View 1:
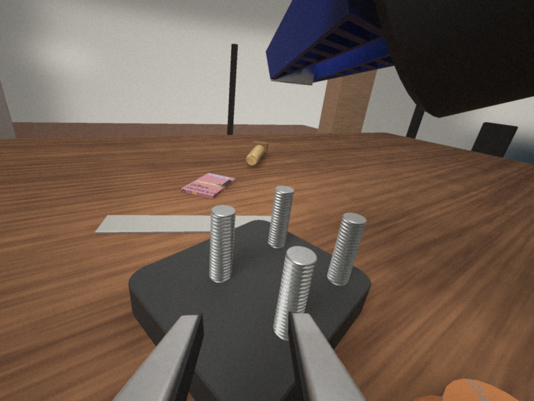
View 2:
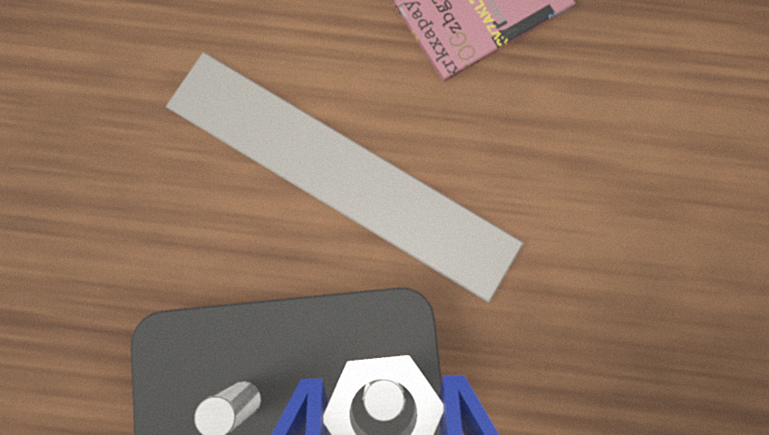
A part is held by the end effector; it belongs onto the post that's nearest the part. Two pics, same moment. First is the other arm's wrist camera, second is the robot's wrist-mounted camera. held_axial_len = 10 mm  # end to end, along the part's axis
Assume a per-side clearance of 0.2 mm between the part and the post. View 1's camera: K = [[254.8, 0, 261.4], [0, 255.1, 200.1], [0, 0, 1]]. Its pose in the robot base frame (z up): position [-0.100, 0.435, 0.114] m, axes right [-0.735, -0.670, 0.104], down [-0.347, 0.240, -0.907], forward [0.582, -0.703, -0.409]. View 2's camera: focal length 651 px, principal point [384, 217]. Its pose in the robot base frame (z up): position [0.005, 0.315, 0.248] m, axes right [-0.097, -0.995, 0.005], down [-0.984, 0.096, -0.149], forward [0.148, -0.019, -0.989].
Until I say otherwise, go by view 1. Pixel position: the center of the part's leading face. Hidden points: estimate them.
[291, 83]
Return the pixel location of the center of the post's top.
[284, 189]
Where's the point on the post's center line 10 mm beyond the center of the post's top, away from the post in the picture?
[287, 173]
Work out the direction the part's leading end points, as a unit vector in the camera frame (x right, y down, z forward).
[-0.10, 0.91, 0.41]
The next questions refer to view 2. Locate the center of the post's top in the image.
[384, 400]
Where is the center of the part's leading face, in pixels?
[383, 405]
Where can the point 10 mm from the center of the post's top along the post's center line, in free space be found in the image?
[384, 405]
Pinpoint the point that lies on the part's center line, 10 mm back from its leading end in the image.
[383, 413]
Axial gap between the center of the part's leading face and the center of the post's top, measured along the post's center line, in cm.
5.8 cm
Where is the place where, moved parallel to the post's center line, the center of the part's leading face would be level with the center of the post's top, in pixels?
[382, 377]
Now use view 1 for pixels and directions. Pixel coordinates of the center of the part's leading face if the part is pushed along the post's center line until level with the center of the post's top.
[277, 185]
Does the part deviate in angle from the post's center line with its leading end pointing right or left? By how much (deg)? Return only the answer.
0°
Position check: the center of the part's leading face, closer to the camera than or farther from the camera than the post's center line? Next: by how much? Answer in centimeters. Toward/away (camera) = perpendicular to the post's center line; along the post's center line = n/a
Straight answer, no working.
Farther, 0.4 cm
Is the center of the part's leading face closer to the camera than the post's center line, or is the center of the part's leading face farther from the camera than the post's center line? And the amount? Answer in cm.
Farther, 0.4 cm
